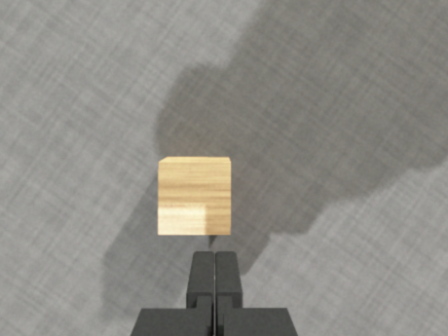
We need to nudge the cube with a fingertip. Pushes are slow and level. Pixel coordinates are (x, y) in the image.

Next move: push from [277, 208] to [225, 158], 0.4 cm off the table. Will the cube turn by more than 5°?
Yes.
